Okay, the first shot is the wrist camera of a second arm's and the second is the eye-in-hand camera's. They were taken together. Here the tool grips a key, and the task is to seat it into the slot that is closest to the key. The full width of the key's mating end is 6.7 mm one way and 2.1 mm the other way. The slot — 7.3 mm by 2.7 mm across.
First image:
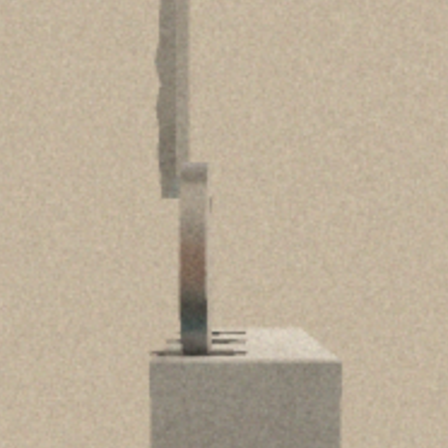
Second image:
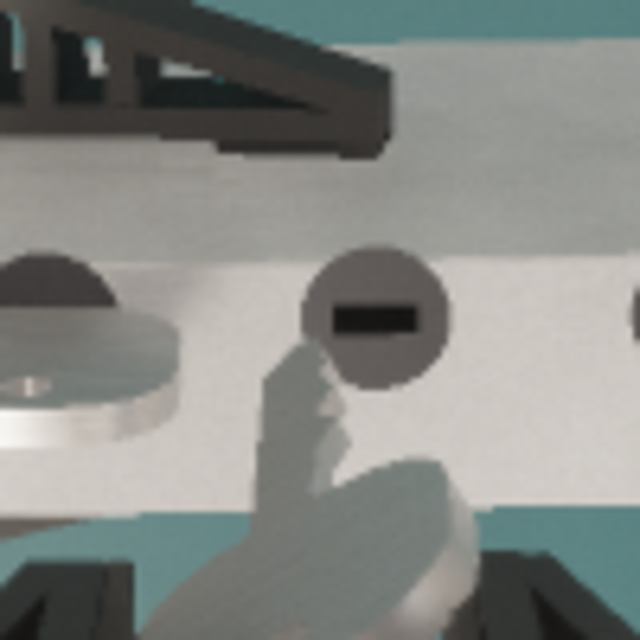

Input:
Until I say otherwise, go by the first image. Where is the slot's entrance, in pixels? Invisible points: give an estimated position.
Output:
(206, 341)
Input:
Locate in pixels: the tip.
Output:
(171, 198)
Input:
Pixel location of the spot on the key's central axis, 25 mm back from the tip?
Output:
(171, 20)
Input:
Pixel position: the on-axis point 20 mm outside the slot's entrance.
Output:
(205, 208)
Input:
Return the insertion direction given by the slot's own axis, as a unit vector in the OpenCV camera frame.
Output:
[0.00, 1.00, 0.09]
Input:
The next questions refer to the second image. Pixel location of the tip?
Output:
(309, 353)
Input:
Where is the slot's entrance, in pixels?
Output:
(376, 318)
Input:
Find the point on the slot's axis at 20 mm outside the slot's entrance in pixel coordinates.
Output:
(386, 405)
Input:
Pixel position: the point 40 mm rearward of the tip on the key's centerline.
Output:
(298, 582)
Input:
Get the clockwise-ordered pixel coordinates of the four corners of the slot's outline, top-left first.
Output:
(331, 304), (420, 302), (420, 333), (332, 335)
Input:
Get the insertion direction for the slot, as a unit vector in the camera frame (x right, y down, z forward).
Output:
[-0.01, -0.29, 0.96]
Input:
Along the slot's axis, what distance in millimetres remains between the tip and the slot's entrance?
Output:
21.1 mm
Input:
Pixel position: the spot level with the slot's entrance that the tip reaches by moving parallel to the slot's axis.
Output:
(305, 265)
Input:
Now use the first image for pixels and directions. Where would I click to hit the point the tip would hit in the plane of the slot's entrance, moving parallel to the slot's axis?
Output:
(172, 343)
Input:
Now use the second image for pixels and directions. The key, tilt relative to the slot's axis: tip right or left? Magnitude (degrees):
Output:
right, 2°
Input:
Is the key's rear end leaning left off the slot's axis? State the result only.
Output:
yes
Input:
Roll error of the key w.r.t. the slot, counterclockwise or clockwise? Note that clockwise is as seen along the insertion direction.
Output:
counterclockwise
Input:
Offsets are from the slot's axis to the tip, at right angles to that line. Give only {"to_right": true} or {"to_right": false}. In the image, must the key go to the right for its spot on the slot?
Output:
{"to_right": true}
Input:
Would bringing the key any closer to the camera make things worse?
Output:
Yes
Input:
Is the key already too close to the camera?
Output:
Yes
